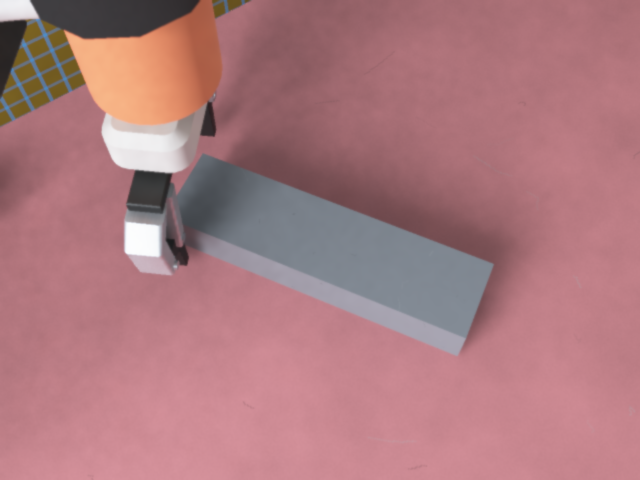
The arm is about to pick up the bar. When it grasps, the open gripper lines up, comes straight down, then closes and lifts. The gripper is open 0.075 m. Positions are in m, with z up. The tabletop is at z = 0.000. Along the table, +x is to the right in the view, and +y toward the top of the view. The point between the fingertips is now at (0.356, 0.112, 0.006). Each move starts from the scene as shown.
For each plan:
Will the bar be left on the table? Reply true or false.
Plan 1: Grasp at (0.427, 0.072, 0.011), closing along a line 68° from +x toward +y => false
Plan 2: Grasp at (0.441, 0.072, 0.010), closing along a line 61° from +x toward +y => false
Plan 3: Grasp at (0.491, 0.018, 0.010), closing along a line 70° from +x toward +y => true
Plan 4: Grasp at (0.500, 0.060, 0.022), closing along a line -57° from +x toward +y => true
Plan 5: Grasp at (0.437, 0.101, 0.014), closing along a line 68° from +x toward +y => true
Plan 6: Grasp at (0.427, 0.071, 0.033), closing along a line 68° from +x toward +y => true
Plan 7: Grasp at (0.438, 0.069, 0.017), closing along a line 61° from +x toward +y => false
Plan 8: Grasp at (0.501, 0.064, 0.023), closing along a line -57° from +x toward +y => true
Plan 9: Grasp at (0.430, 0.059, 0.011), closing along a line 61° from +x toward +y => false
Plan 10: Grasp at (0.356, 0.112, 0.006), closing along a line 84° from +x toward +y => true
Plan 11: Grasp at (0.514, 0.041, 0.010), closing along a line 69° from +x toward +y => true
